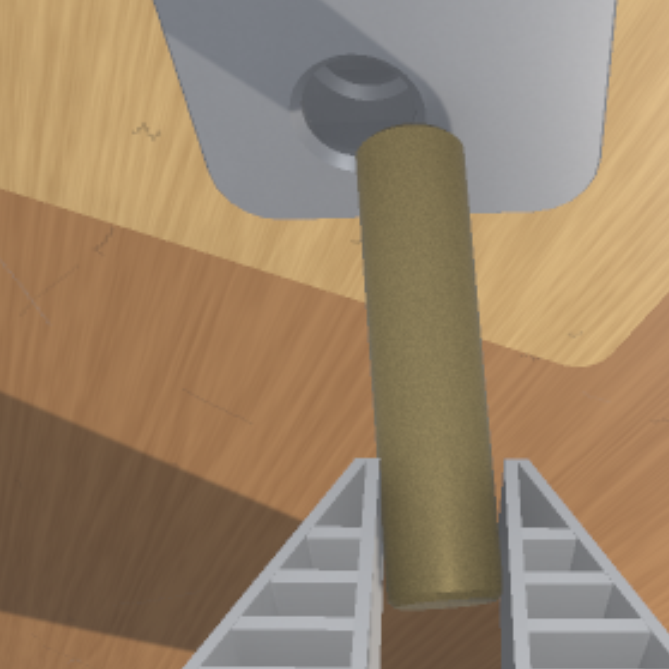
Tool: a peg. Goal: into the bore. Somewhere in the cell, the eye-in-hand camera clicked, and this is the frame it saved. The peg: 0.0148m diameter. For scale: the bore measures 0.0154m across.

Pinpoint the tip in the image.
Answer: (409, 150)
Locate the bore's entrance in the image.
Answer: (357, 116)
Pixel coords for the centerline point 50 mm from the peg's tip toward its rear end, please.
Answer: (438, 512)
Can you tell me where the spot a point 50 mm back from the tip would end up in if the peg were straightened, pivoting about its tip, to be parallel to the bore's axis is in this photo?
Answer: (393, 456)
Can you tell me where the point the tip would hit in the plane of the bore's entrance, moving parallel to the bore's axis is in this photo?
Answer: (410, 137)
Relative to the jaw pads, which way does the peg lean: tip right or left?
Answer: left
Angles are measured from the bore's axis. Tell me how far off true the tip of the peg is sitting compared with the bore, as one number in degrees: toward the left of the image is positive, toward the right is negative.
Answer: 8°
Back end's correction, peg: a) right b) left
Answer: b
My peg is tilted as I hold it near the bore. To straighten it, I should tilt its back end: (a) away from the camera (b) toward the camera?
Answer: b
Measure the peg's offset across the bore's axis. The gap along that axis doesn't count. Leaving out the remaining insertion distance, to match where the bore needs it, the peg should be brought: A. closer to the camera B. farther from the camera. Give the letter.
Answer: A
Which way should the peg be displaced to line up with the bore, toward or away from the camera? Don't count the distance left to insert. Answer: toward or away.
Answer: toward
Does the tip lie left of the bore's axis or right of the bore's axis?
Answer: right
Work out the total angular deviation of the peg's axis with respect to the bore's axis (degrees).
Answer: 22 deg
